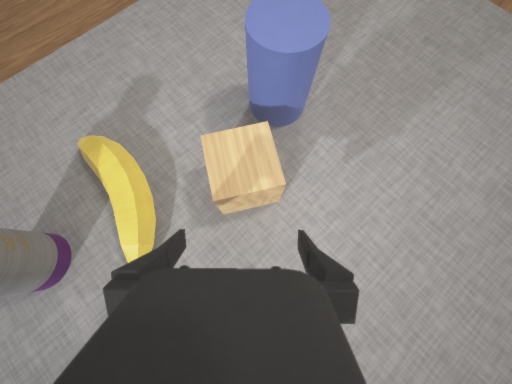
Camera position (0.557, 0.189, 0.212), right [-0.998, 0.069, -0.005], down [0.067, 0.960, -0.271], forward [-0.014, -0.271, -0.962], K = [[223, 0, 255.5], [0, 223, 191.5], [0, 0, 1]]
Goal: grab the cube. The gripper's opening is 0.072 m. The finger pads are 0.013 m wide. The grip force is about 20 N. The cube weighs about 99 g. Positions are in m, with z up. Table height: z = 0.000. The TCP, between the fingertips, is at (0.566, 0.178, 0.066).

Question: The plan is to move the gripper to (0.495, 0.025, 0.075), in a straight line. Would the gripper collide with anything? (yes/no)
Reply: yes

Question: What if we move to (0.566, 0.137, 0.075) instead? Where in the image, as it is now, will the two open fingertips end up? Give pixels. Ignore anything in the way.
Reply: (182, 172) and (292, 173)

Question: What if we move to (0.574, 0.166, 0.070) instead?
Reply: (171, 219) and (284, 219)
